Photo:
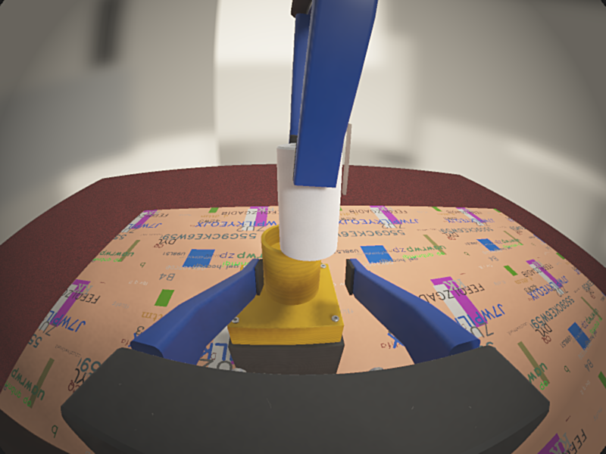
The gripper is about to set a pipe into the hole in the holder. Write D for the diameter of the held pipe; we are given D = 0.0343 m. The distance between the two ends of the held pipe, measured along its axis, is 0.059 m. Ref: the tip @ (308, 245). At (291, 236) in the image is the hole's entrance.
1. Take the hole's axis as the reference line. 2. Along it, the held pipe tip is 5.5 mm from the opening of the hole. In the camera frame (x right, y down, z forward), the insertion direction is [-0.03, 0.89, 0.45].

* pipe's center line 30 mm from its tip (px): (309, 197)
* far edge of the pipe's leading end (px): (307, 233)
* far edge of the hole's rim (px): (292, 224)
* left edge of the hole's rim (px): (265, 235)
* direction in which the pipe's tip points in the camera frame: [0.00, 0.91, 0.41]
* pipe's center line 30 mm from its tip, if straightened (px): (310, 198)
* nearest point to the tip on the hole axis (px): (291, 229)
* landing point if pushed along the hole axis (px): (308, 253)
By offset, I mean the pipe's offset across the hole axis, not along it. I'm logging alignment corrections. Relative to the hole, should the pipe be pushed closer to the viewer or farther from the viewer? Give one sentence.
It should be pushed farther from the viewer.
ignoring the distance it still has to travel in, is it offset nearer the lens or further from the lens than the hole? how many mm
nearer the lens, 20 mm
